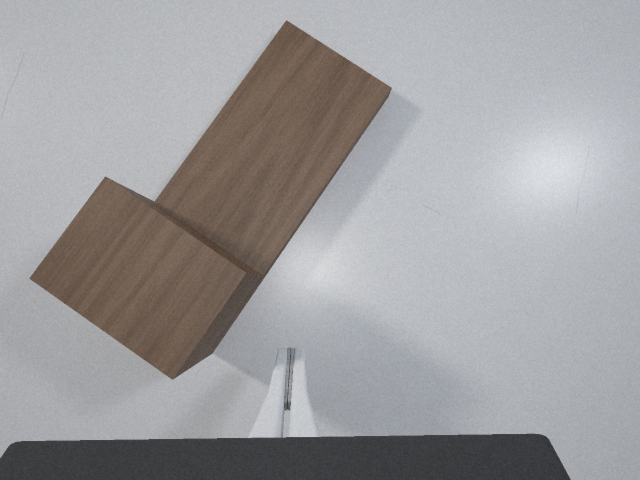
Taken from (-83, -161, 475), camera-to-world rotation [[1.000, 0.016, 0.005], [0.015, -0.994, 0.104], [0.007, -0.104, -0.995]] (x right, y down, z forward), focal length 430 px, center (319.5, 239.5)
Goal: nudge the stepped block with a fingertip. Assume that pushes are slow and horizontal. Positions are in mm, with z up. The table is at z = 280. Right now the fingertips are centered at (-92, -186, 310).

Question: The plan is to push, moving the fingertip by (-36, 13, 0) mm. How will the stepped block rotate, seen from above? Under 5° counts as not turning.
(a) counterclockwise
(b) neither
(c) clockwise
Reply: c

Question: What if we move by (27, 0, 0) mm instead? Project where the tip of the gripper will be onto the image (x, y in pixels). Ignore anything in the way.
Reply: (362, 352)
